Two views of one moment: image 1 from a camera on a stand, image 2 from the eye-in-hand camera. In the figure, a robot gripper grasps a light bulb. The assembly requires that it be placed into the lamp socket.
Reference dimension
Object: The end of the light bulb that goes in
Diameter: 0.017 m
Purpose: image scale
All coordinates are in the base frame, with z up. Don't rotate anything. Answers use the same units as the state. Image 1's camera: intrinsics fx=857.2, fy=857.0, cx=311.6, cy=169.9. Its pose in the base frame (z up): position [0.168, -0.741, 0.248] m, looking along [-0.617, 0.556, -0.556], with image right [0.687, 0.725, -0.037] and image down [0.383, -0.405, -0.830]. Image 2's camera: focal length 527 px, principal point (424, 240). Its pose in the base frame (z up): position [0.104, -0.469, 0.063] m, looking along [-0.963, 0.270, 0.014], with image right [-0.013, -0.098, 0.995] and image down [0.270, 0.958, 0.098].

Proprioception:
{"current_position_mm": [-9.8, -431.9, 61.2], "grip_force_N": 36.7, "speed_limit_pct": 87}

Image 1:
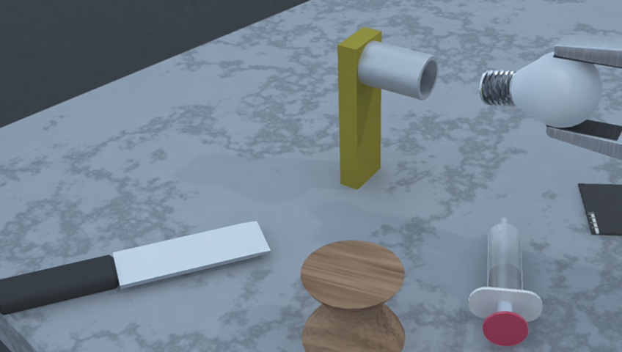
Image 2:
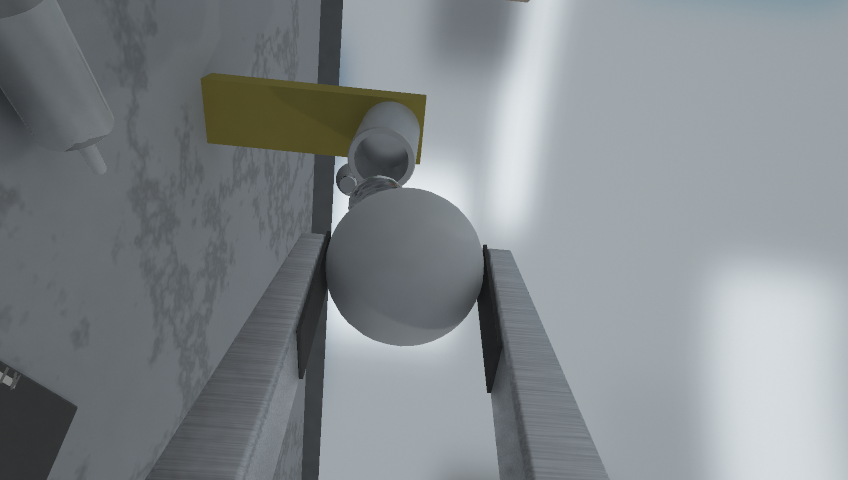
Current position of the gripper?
[-9.8, -431.9, 61.2]
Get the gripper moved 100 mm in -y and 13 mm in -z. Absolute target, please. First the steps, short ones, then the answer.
Now at [-9.8, -431.9, 61.2]
Move by [0.0, -100.0, -13.0]
x: -9.8 + 0.0 = -9.8
y: -431.9 - 100.0 = -531.9
z: 61.2 - 13.0 = 48.2
So: [-9.8, -531.9, 48.2]
